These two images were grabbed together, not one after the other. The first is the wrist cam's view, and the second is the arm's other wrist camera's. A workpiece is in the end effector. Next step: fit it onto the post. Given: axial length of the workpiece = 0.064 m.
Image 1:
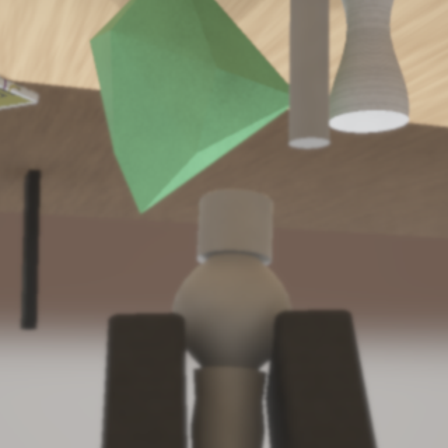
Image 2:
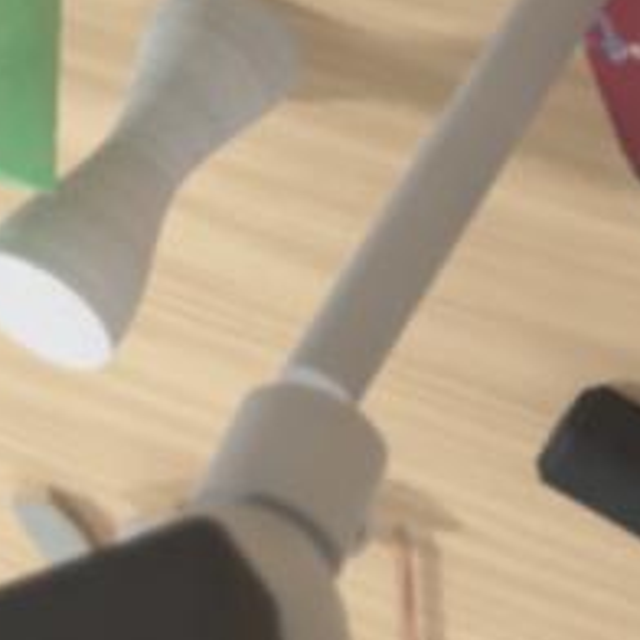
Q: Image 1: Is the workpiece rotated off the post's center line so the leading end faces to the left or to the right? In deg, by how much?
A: right, 1 degree
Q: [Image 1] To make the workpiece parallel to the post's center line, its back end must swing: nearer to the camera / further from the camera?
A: further
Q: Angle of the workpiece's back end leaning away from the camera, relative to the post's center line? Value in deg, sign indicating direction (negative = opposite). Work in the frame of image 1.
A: -9
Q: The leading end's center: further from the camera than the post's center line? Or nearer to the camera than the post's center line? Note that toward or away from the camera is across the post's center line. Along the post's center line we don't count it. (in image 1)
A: nearer
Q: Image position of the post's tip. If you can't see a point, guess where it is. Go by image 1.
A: (309, 143)
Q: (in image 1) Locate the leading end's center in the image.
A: (236, 200)
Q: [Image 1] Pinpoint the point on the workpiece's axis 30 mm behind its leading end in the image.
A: (228, 396)
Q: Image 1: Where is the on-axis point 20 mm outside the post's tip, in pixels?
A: (309, 259)
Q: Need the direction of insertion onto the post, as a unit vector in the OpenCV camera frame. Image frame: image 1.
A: [0.01, -1.00, 0.07]
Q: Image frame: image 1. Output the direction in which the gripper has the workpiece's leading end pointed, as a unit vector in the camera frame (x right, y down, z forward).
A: [0.05, -0.97, 0.22]
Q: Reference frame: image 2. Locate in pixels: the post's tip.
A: (315, 394)
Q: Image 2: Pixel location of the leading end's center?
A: (313, 433)
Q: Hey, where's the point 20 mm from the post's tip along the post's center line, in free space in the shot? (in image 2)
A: (192, 590)
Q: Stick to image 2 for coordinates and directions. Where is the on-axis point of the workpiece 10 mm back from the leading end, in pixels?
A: (260, 546)
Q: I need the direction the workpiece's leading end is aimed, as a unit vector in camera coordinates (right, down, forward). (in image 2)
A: [0.42, -0.78, 0.45]
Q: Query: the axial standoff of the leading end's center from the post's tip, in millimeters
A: 12.4 mm
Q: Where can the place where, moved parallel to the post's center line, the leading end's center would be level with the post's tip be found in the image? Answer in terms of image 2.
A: (396, 300)
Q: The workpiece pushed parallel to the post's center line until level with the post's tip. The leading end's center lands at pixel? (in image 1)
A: (236, 121)
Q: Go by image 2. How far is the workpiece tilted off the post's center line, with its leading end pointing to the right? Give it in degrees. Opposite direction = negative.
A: -5
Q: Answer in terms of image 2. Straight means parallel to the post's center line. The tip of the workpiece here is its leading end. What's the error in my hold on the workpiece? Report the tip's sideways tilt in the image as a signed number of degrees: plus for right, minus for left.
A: -5°
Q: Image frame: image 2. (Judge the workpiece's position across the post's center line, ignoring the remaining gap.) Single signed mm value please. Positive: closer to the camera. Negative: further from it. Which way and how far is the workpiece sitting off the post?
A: 18.5
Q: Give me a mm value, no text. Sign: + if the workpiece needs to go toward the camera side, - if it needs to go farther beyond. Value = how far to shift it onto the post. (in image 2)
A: -18.5
